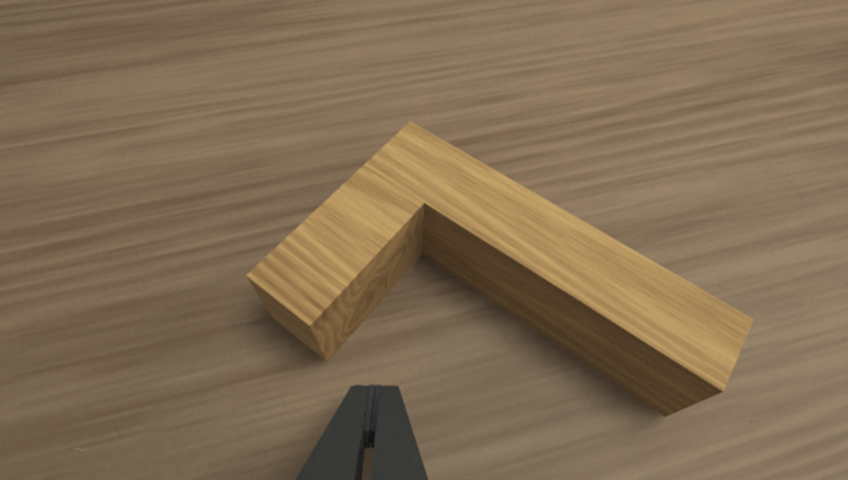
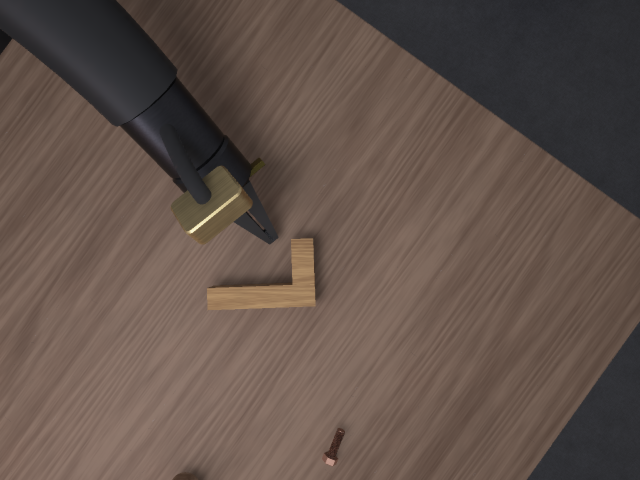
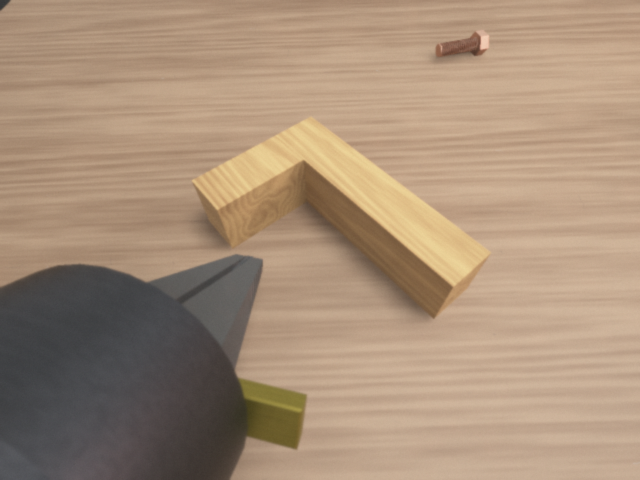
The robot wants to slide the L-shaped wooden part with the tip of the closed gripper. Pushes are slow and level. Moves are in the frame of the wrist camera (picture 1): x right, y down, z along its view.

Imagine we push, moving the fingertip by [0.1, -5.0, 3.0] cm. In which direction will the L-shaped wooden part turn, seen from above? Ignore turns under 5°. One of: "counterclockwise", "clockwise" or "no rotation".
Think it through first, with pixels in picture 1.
The push goes from [375, 392] to [388, 221].
In picture 1, it goes mostly up.
The center of mass is at [476, 261]. Projected to the push's height, it's at [475, 266].
The push's line passes left of the center of mass.
Pushing up, left of the center of mass, turns it clockwise.
Answer: clockwise
